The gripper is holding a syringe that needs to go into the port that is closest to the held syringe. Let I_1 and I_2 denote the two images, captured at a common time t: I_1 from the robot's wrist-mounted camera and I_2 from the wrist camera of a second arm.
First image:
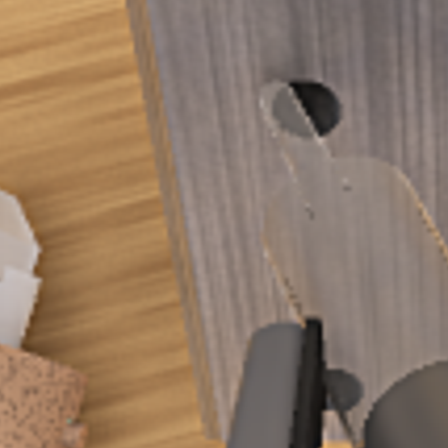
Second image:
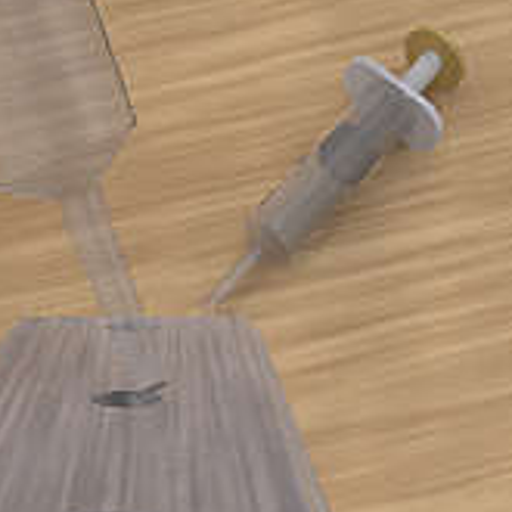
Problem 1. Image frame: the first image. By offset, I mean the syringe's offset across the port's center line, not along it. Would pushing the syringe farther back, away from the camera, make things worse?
No
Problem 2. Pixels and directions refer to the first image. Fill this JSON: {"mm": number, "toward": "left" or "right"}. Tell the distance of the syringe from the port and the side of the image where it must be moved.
{"mm": 2.9, "toward": "right"}
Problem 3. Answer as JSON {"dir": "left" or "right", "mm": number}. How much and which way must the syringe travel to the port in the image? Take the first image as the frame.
{"dir": "right", "mm": 2.9}
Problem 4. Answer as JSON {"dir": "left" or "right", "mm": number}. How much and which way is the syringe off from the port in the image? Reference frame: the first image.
{"dir": "left", "mm": 2.9}
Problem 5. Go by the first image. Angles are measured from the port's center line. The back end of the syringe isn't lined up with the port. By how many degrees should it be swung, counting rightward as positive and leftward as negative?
-20.2°
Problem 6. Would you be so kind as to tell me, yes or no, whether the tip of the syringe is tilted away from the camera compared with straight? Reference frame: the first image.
Yes
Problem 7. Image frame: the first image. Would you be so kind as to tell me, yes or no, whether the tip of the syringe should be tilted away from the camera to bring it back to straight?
No
